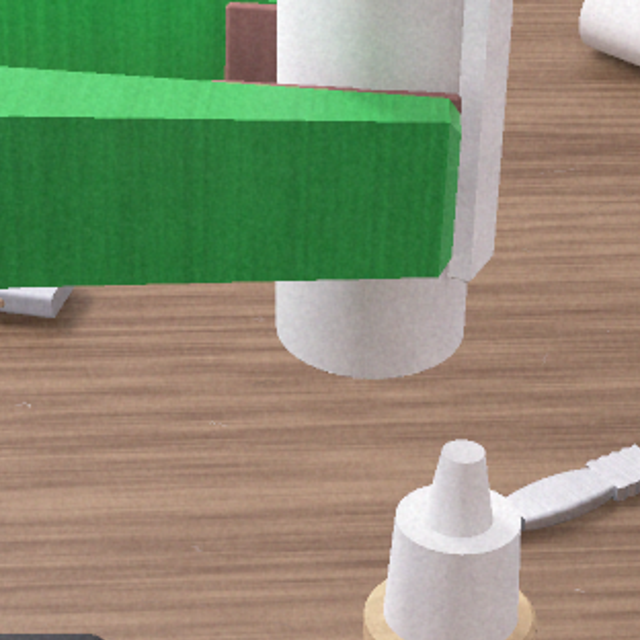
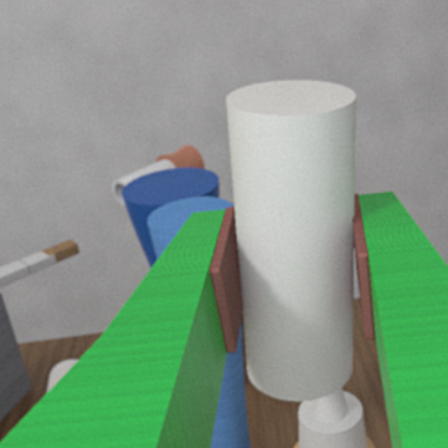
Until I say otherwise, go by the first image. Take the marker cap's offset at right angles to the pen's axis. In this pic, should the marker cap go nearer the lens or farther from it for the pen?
Nearer
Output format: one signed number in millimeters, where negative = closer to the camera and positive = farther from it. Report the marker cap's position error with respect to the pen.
4.7
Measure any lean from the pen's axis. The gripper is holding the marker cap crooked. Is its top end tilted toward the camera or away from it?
toward
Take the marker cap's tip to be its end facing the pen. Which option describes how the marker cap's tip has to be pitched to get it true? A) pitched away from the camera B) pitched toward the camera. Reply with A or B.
B
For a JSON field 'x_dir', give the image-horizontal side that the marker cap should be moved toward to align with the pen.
right
